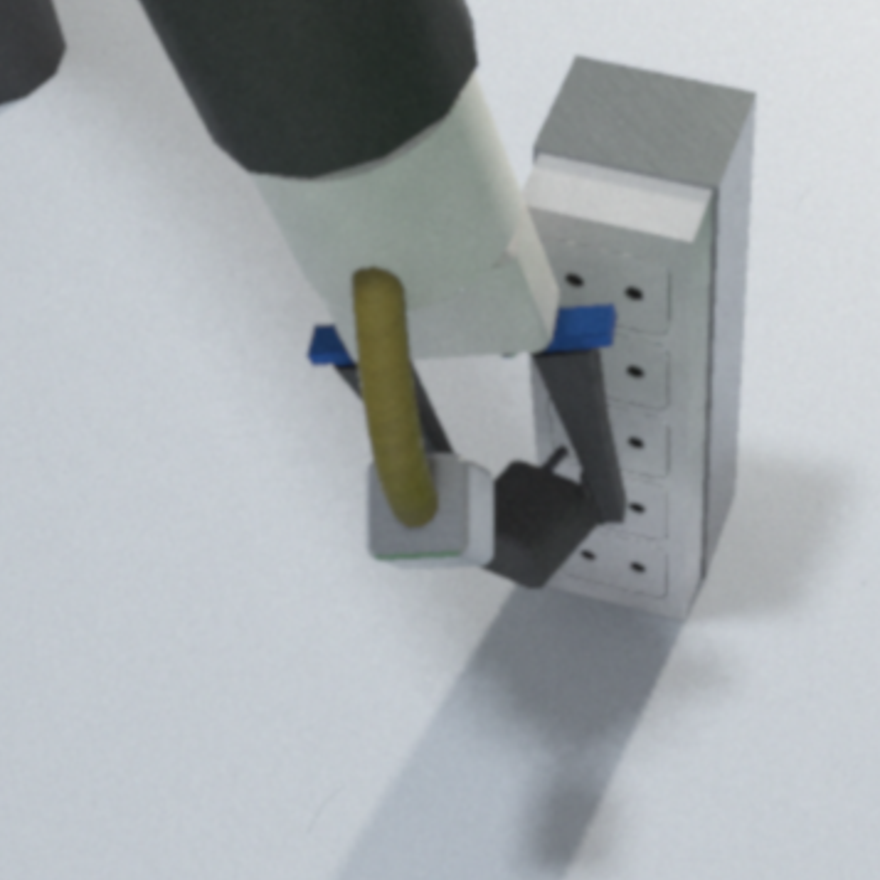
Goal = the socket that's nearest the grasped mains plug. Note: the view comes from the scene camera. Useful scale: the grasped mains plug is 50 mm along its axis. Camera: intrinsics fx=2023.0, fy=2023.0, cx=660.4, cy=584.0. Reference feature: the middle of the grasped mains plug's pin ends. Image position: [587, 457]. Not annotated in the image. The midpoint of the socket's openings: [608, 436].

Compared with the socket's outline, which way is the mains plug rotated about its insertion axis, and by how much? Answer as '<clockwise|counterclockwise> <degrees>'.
counterclockwise 12.6
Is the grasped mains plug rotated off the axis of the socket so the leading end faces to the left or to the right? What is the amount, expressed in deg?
17.7° right
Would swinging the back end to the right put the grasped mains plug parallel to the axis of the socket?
Yes
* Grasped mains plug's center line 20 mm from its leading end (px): [551, 496]
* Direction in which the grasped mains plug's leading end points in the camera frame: [0.57, -0.66, 0.49]
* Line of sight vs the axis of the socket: 54.1°
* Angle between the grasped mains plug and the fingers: 81.5°
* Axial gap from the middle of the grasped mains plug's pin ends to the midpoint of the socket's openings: 10.3 mm
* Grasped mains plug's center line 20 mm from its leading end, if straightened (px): [568, 503]
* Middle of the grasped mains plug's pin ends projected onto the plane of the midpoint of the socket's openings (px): [597, 434]
